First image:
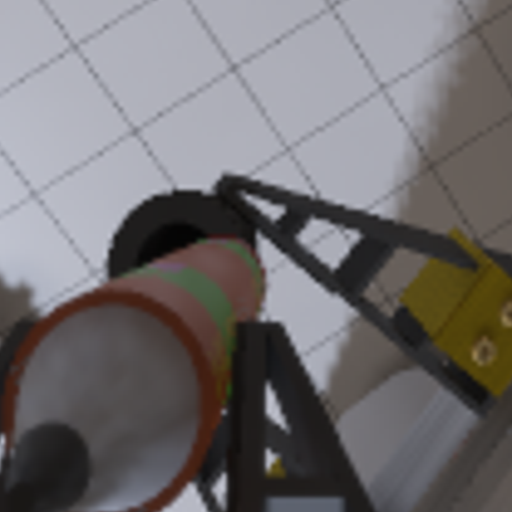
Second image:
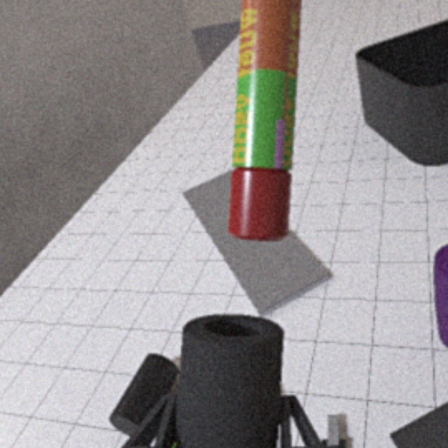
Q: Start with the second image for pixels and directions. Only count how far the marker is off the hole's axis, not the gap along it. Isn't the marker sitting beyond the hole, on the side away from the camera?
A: No
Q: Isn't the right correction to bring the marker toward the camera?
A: No
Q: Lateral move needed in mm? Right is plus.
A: -4 mm
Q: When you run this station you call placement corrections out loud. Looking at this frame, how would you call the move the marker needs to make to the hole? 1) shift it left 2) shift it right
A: 1
